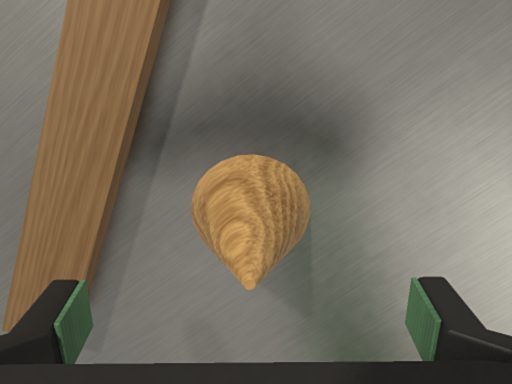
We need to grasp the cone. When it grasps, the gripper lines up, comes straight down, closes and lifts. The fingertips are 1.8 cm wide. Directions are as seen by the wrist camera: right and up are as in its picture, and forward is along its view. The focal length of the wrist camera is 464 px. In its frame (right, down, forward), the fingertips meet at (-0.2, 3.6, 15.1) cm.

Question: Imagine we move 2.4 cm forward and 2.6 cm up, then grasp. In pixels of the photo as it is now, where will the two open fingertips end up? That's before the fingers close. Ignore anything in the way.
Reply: (113, 219) and (387, 217)

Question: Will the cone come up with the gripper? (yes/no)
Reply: no
